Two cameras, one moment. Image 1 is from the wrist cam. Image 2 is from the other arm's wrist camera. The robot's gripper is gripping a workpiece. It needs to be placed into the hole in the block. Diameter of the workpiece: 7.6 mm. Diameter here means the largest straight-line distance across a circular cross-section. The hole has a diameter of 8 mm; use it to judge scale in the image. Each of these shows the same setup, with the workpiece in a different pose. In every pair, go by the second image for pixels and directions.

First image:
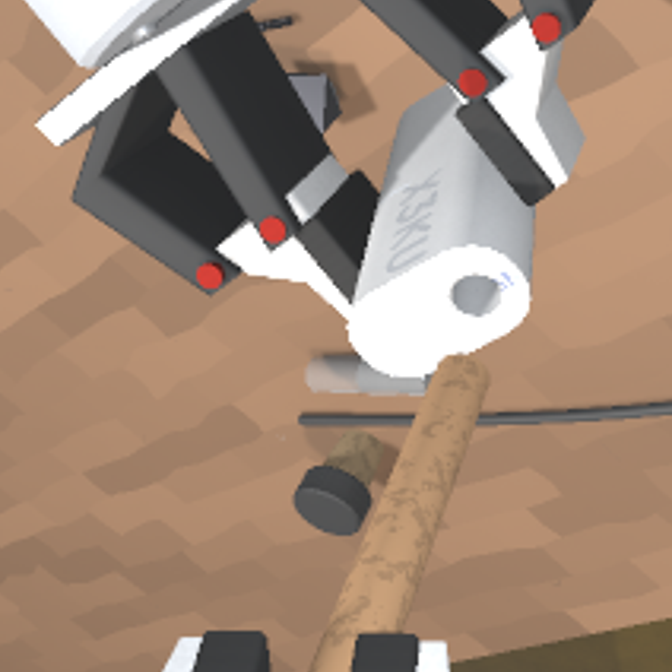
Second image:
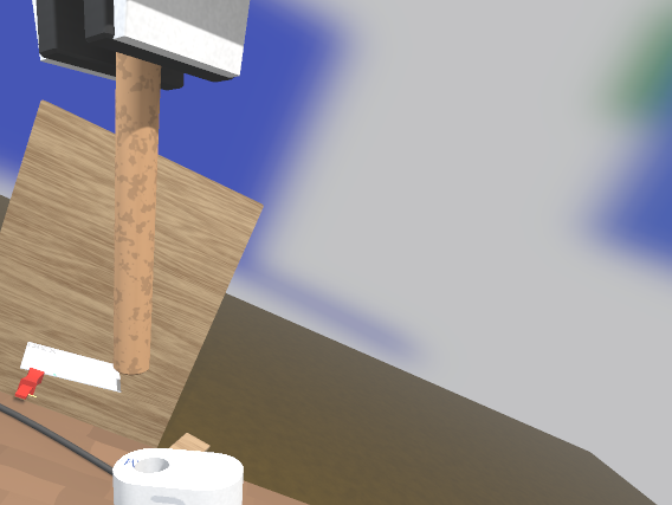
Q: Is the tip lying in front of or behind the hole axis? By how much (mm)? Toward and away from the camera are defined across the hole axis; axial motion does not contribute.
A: In front, 2.9 mm
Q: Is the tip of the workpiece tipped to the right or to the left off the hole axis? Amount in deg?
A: Left, 3 degrees

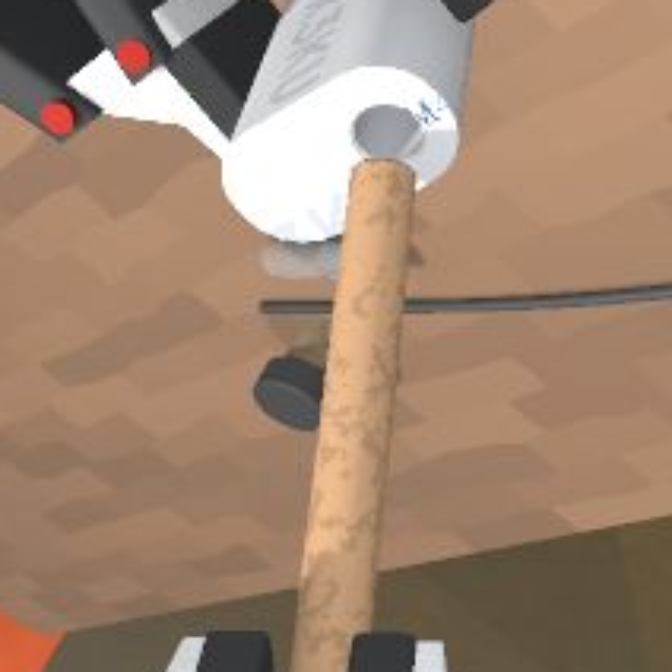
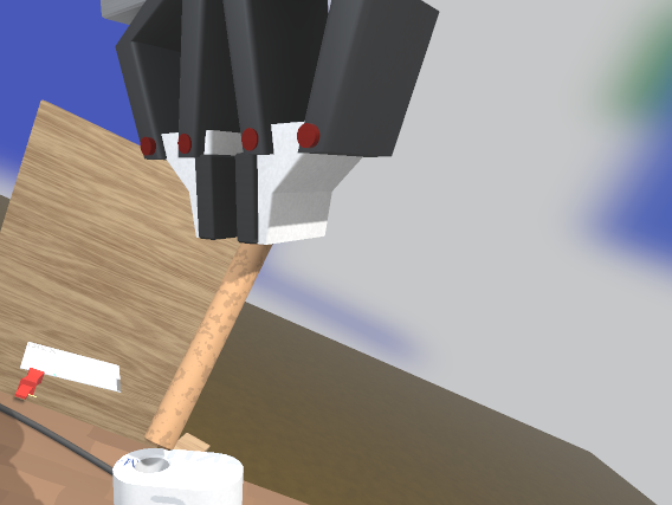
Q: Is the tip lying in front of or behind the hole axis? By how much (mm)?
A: Behind, 1.0 mm
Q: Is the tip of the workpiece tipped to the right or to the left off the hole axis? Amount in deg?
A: Left, 27 degrees

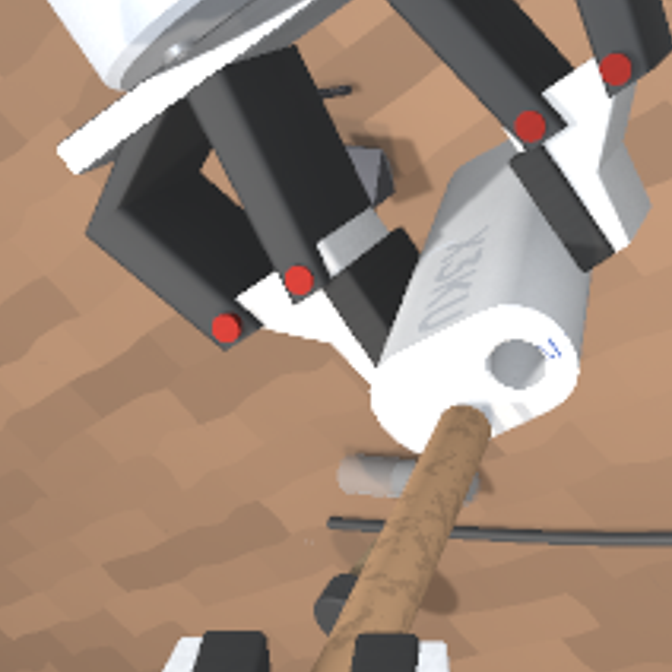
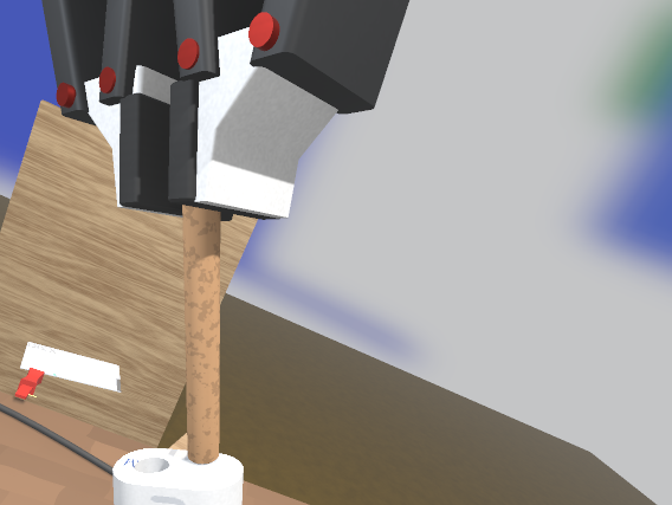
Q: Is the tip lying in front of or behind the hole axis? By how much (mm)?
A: Behind, 1.2 mm
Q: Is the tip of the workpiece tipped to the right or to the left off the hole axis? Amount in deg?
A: Right, 1 degree

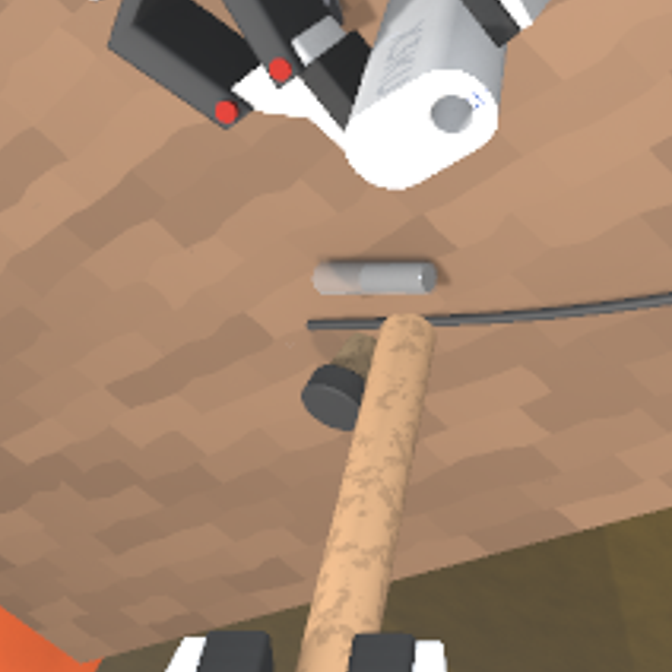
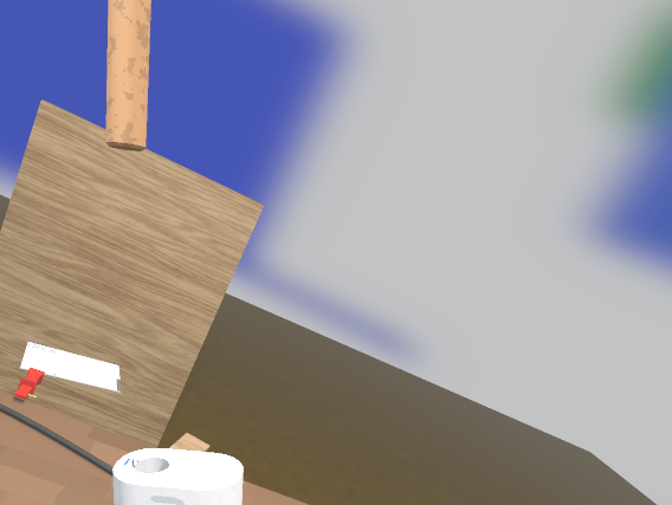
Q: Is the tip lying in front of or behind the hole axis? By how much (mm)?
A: In front, 2.4 mm
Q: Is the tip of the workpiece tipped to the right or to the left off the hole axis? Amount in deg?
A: Left, 3 degrees

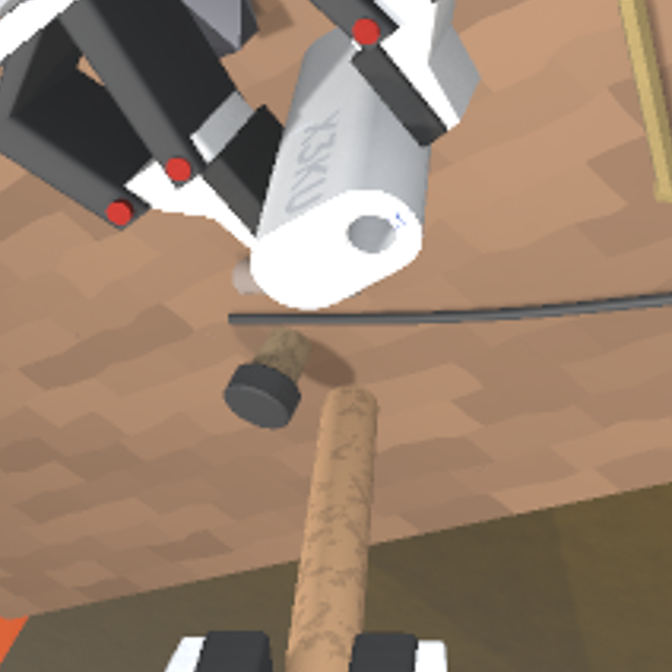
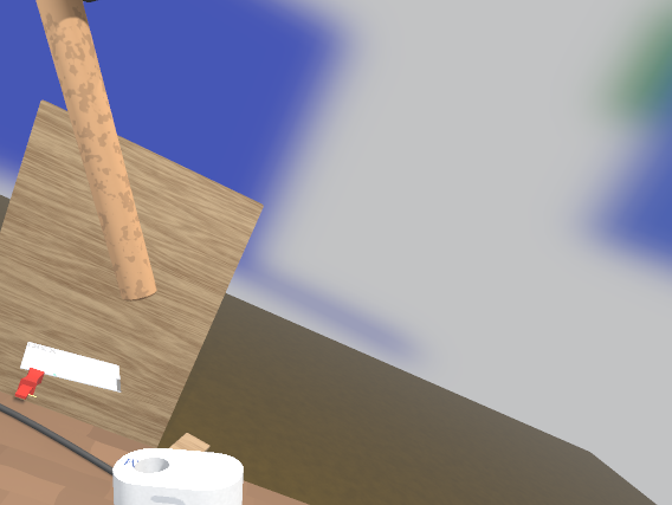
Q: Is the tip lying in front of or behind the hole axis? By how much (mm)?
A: In front, 0.4 mm
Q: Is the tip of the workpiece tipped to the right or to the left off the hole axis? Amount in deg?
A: Right, 13 degrees

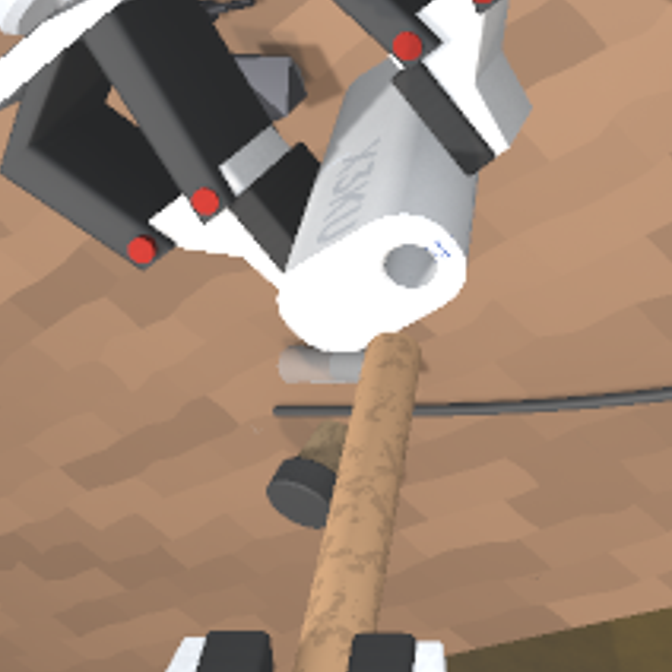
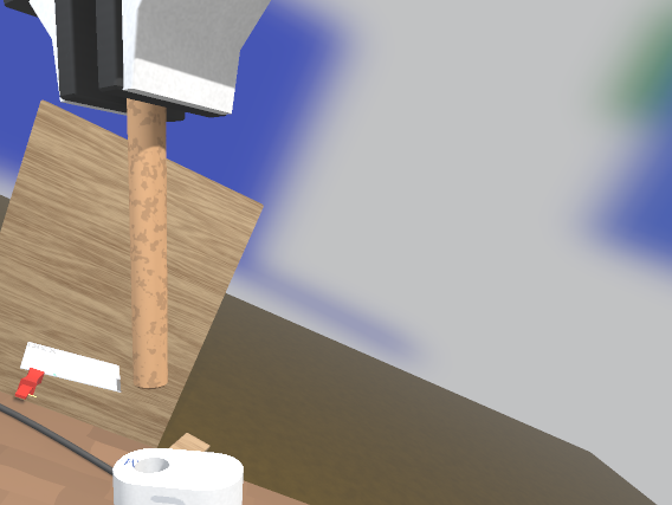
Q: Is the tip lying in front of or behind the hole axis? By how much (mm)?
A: 0.0 mm
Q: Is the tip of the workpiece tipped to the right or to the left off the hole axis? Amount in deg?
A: 0 degrees
